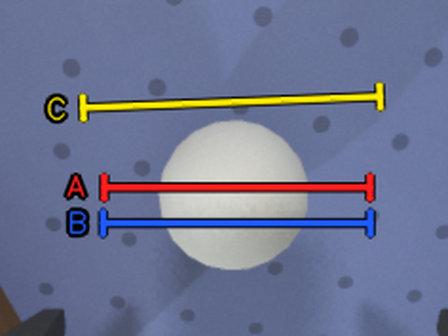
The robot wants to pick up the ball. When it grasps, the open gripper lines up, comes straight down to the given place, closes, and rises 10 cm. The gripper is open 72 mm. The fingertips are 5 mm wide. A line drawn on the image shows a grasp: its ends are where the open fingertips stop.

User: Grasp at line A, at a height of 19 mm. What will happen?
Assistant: It's held firmly, and lifts cleanly.
